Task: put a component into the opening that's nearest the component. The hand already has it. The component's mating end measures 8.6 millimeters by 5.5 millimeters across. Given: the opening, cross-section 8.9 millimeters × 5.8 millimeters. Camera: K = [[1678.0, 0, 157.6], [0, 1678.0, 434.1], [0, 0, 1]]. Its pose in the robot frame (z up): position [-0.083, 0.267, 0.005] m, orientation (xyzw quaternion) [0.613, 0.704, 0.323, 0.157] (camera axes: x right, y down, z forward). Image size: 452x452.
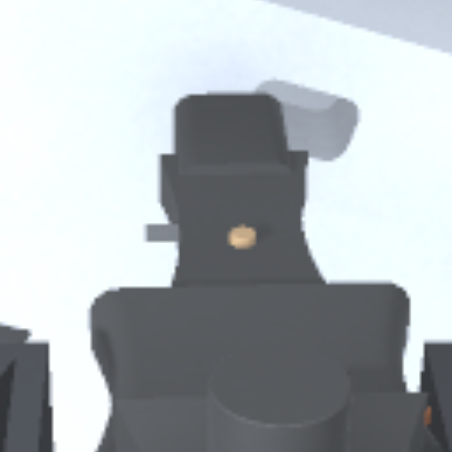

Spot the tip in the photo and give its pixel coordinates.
(227, 123)
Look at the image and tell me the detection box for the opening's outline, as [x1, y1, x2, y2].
[242, 79, 359, 160]
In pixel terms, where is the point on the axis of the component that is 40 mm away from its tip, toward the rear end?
(260, 426)
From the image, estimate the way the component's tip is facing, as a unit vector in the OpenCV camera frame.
[-0.02, -0.61, 0.79]
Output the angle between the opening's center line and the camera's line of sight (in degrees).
28°
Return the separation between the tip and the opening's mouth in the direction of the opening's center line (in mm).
1 mm
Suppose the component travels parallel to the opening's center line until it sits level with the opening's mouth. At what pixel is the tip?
(226, 118)
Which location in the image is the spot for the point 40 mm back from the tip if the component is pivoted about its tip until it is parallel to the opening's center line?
(253, 433)
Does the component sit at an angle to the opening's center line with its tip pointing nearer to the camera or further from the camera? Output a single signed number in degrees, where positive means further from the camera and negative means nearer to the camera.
+1
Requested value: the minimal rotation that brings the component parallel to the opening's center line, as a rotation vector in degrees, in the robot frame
[0, 1, 0]
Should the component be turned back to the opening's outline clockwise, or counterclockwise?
clockwise
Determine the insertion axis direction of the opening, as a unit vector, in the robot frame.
[0.02, 0.18, -0.98]
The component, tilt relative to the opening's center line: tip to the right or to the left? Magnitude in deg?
Left, 1°
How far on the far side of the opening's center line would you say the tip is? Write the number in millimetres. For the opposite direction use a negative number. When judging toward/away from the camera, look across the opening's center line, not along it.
-1
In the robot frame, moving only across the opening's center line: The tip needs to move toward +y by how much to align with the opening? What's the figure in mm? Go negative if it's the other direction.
+6
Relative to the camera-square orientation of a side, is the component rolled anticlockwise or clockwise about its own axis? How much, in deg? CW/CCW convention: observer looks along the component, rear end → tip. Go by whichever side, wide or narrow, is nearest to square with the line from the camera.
Clockwise, 6°
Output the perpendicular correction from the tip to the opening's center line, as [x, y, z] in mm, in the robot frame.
[-0.9, 5.8, 1.0]
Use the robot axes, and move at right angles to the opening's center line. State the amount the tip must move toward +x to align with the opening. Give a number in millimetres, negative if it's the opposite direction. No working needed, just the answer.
-1
